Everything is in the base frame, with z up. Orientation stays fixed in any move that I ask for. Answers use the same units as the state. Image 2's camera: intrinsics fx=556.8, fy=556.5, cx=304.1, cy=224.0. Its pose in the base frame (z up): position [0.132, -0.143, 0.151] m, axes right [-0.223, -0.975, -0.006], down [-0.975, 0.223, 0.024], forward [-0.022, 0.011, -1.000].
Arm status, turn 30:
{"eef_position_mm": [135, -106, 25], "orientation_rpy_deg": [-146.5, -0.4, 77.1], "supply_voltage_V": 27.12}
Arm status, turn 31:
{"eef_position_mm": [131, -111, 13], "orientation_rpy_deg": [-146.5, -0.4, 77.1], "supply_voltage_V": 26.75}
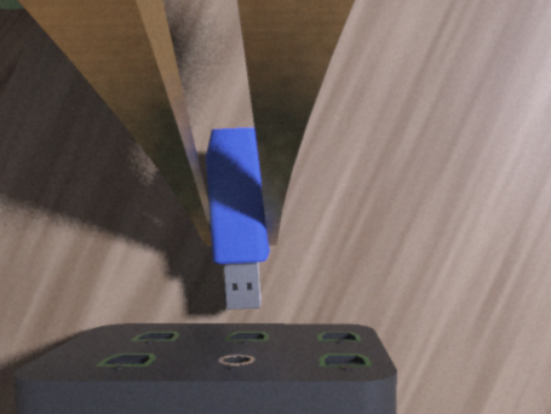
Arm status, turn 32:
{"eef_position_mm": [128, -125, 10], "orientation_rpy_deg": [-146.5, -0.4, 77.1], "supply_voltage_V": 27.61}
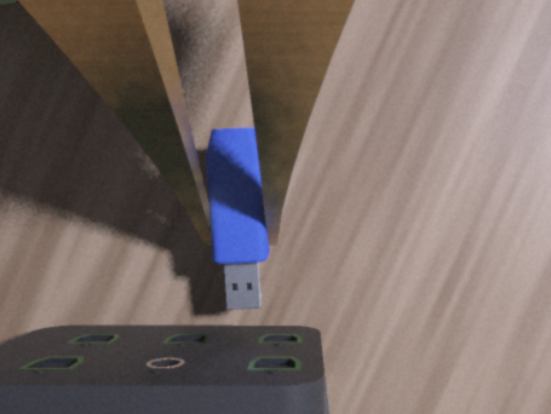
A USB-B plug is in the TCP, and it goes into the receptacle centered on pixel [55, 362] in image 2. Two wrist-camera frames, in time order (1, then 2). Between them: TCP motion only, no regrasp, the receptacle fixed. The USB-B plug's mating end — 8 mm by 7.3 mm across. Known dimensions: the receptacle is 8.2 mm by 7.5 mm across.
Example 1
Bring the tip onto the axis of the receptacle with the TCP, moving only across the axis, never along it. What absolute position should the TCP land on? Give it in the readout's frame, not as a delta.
[136, -90, 37]
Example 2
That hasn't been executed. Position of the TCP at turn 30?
[135, -106, 25]
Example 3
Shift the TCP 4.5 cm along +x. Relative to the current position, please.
[45, 0, 0]
